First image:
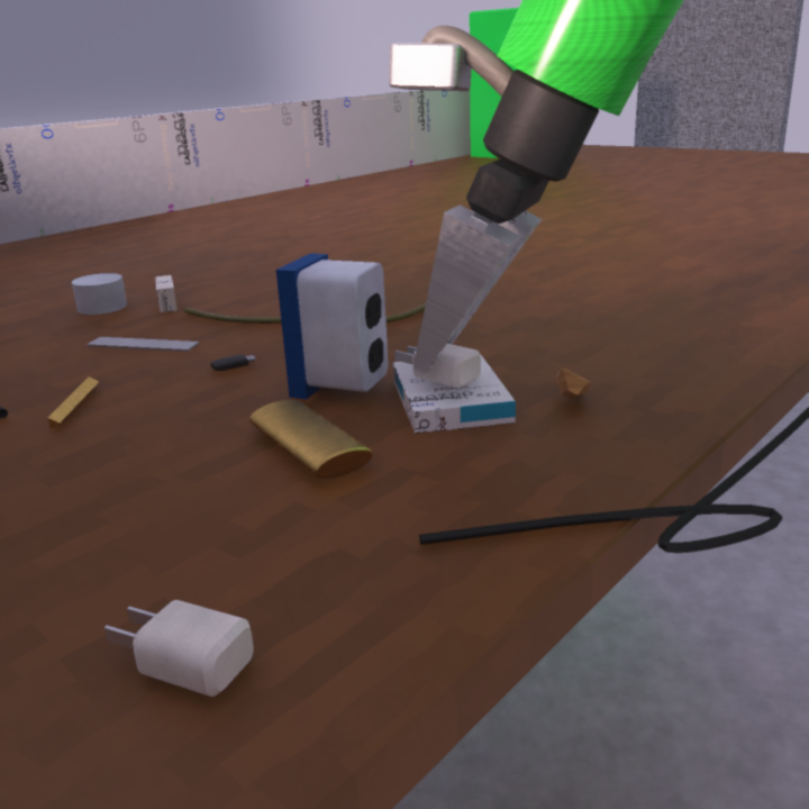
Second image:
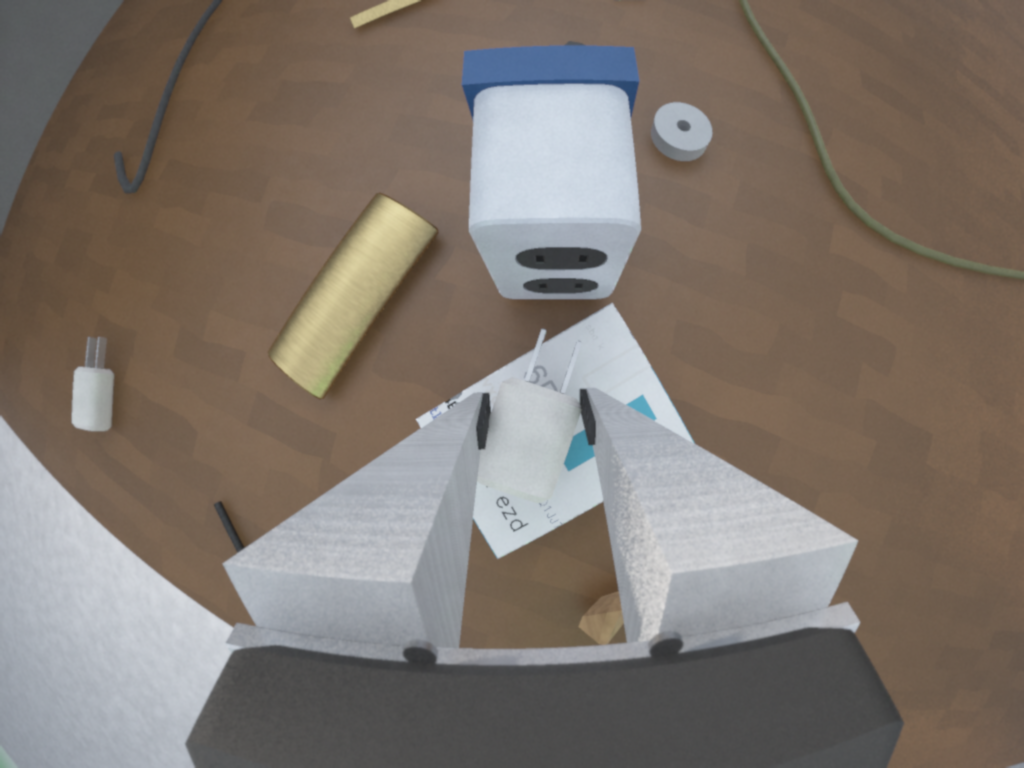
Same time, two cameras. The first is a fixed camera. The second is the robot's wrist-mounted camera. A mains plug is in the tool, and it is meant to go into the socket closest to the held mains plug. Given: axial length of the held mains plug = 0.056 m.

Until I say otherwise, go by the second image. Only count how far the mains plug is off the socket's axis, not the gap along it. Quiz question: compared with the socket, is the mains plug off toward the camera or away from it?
Toward it

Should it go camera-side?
No.

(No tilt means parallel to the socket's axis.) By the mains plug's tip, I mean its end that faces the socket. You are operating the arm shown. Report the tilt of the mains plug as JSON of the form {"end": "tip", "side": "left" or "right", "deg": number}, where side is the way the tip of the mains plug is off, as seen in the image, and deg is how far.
{"end": "tip", "side": "right", "deg": 18.3}

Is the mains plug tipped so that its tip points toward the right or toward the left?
Its tip points toward the right.

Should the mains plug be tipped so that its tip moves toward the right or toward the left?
Its tip should move toward the left.
